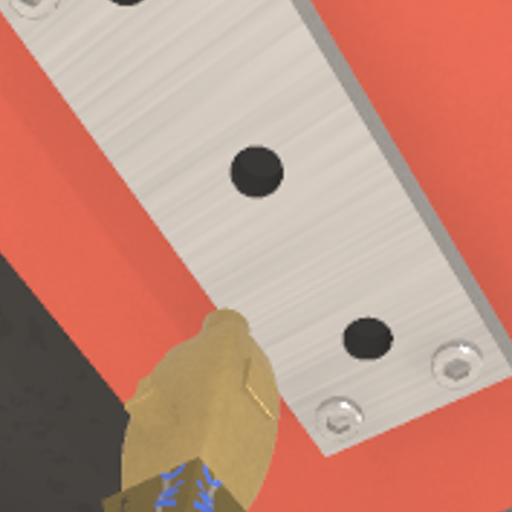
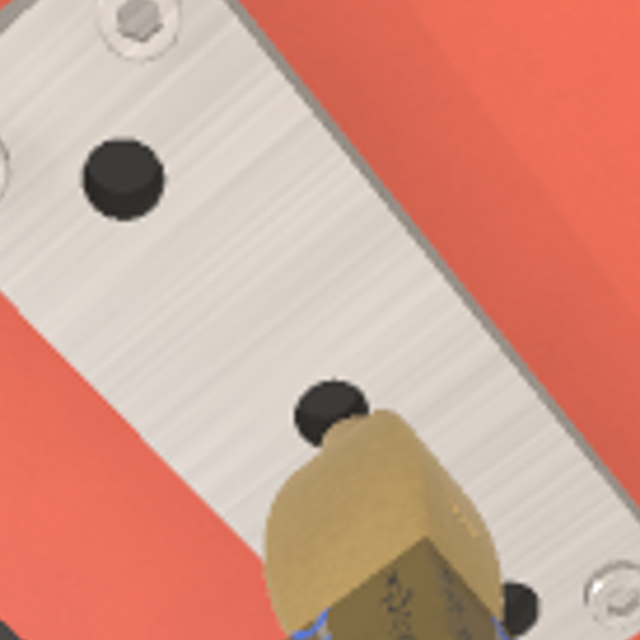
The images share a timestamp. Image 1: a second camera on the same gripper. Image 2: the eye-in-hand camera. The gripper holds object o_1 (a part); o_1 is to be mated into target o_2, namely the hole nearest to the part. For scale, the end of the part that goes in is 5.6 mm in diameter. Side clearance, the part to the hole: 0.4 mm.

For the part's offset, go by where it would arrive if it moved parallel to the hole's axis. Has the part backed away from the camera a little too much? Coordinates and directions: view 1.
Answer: Yes
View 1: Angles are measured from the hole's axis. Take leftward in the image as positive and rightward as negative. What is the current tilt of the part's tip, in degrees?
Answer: 3°
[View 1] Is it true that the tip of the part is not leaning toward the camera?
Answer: No
